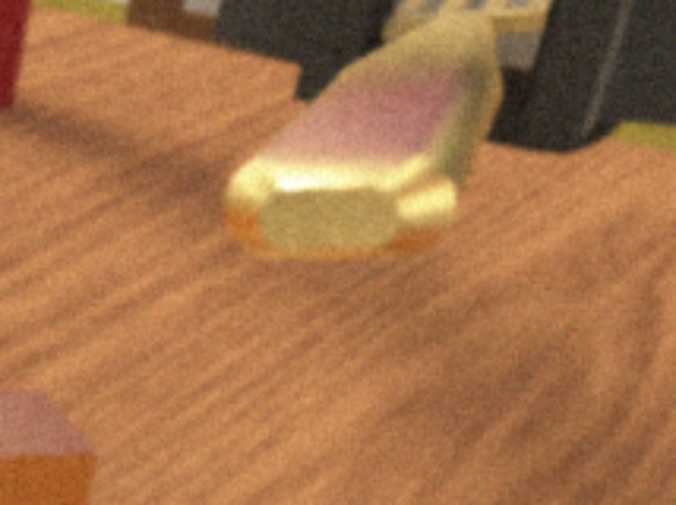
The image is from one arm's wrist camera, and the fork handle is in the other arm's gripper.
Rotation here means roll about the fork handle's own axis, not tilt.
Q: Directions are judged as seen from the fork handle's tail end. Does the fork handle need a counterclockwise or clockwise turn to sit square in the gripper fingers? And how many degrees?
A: counterclockwise, 13.2 degrees
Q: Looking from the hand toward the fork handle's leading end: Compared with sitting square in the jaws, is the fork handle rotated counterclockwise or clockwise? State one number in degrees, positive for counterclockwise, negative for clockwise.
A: -13.2
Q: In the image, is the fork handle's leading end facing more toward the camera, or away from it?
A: toward
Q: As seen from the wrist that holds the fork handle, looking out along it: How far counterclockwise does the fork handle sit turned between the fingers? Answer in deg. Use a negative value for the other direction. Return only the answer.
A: -13.2
